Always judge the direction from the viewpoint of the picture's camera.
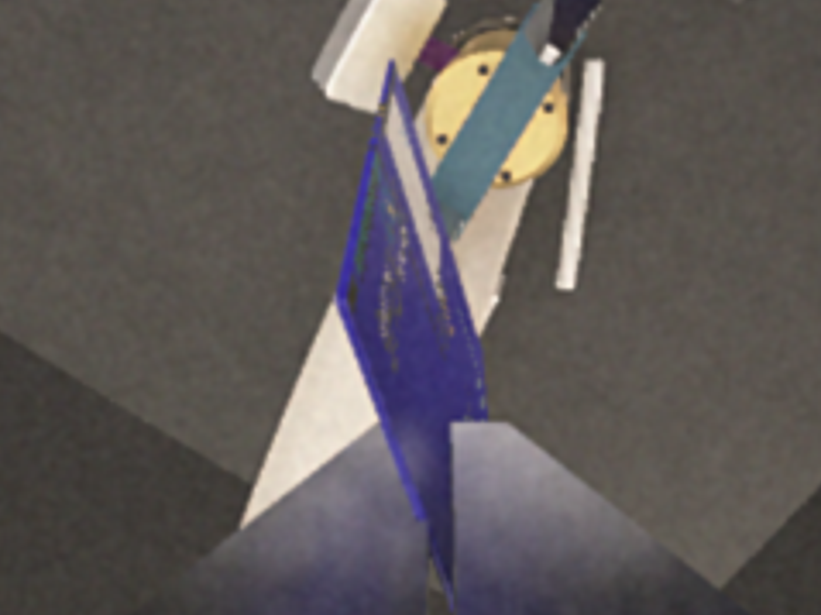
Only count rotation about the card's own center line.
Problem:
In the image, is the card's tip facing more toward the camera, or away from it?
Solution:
Away
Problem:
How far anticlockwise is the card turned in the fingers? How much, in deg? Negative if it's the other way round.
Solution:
16
